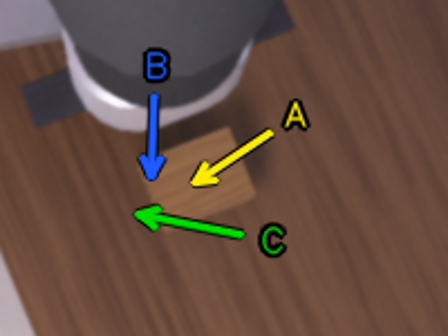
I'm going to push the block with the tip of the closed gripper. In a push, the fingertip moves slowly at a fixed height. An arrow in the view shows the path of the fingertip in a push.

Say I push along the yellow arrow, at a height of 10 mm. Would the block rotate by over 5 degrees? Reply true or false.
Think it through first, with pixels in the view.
The push goes from (269, 133) to (195, 182).
In the view, it goes mostly left.
The center of mass is at (196, 180).
The push's line passes through the center of mass.
Pushing left, through the center of mass, slides it with almost no turn.
Answer: false
